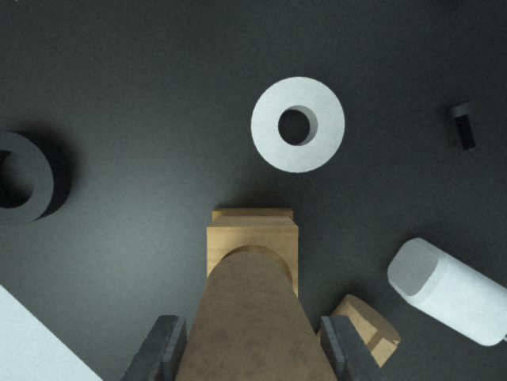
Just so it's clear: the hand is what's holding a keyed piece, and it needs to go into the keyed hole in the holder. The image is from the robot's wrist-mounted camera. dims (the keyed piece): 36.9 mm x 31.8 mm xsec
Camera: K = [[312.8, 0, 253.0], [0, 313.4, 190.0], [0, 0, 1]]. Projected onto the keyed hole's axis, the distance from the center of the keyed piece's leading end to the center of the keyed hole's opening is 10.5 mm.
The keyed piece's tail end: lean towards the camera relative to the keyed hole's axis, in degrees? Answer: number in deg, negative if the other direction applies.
-0.4
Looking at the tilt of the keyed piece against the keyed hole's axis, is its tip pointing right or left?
left
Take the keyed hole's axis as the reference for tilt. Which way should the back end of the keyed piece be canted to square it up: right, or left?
It should be canted left.
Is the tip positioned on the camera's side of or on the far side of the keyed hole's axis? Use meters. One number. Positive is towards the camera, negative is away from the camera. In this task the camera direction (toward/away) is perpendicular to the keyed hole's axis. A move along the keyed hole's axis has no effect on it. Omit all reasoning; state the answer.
0.0000
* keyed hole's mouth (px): (252, 284)
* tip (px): (247, 294)
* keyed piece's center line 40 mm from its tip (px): (252, 356)
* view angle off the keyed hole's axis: 18.6°
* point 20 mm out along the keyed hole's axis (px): (252, 304)
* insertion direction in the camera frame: [0.00, -0.03, 1.00]
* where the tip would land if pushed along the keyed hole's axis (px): (248, 284)
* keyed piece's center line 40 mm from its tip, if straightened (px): (244, 355)
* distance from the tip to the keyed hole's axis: 0.0018 m
